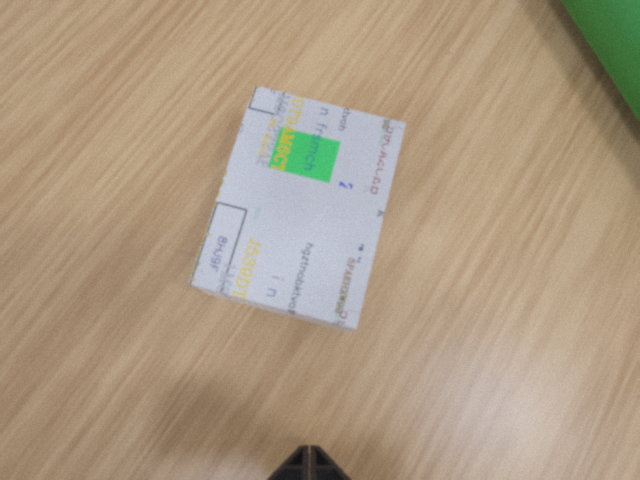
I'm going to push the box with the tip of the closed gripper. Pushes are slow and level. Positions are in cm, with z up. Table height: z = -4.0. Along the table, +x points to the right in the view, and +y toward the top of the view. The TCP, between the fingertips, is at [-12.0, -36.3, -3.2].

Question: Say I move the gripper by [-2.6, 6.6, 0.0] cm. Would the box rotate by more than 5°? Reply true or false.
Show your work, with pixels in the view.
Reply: The push goes from [309, 456] to [231, 241].
In the view, it goes mostly up.
The center of mass is at [302, 211]. Projected to the push's height, it's at [303, 215].
The push's line passes left of the center of mass.
Pushing up, left of the center of mass, turns it clockwise.
Answer: true
